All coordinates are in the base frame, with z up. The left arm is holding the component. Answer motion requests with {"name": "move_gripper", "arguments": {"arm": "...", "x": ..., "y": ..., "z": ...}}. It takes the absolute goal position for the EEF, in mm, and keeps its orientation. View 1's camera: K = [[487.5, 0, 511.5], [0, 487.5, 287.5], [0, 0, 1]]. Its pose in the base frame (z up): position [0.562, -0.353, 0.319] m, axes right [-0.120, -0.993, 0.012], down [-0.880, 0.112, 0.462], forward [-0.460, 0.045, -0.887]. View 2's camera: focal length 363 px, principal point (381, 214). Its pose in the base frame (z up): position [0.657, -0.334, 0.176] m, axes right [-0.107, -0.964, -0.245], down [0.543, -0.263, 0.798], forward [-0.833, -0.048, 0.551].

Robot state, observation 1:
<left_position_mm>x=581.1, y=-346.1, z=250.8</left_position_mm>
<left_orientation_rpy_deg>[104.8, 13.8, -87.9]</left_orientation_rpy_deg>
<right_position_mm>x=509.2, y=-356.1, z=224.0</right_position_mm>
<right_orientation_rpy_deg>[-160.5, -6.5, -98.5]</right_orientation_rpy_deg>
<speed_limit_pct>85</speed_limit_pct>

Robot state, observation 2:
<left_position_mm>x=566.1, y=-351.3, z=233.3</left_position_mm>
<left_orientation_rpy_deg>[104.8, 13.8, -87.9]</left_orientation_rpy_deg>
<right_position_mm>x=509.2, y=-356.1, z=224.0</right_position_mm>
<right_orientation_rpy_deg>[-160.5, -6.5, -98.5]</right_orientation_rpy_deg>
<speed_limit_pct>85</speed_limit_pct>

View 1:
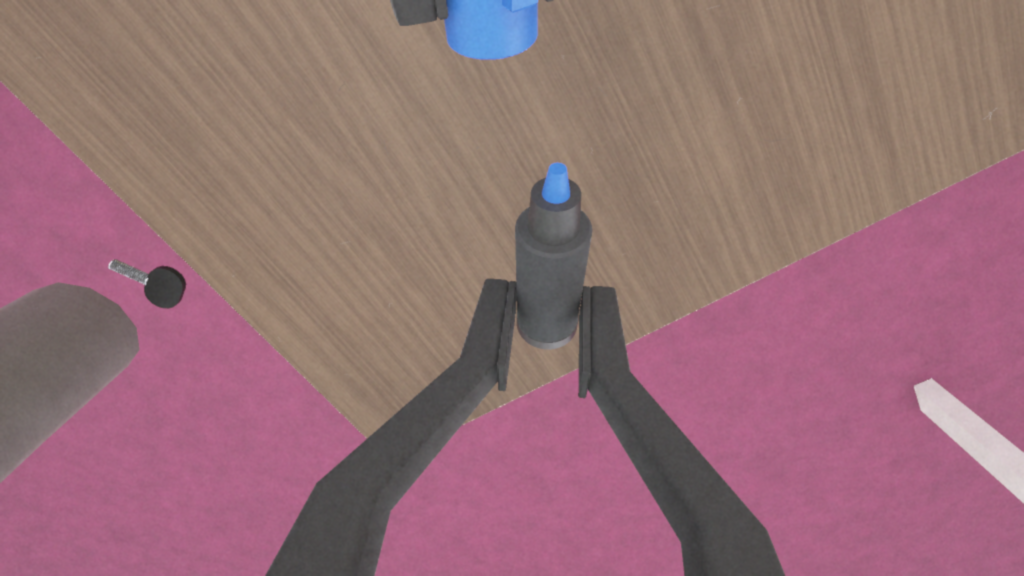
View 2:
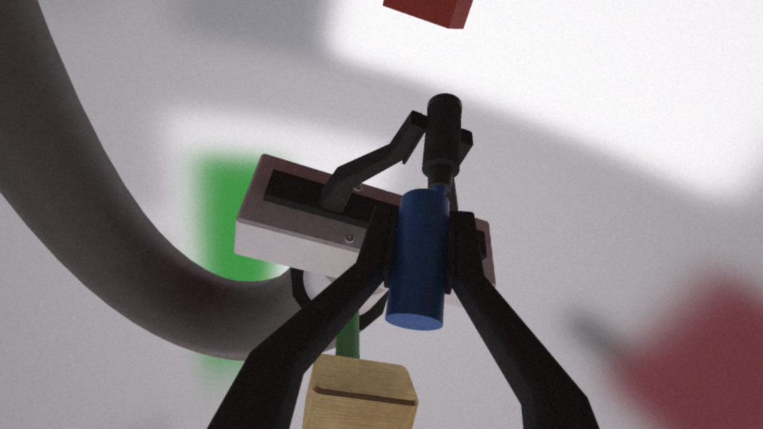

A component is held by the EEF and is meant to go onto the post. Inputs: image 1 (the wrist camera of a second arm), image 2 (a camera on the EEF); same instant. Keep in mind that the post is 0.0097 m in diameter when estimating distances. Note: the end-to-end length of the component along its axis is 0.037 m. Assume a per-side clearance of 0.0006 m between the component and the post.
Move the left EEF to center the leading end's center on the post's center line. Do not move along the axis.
{"name": "move_gripper", "arguments": {"arm": "left", "x": 557.2, "y": -360.5, "z": 248.9}}
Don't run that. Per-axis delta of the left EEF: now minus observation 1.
x=-15.0, y=-5.2, z=-17.5
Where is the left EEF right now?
x=566.1, y=-351.3, z=233.3
